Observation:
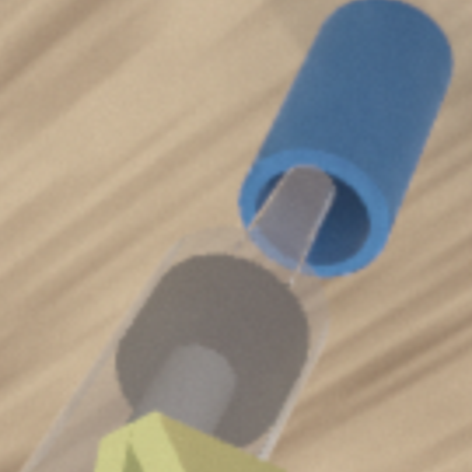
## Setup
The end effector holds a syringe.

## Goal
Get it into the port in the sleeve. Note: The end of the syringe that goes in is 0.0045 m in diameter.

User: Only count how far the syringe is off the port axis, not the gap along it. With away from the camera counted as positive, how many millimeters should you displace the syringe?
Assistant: 4.1 mm

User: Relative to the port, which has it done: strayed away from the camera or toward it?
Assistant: toward

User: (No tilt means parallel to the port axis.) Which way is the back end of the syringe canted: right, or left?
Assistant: It's canted left.

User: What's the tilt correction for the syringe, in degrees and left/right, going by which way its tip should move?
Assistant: 3° left

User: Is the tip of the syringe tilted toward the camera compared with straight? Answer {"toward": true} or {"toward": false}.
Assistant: {"toward": false}

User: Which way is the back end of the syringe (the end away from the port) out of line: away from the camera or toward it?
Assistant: Toward it
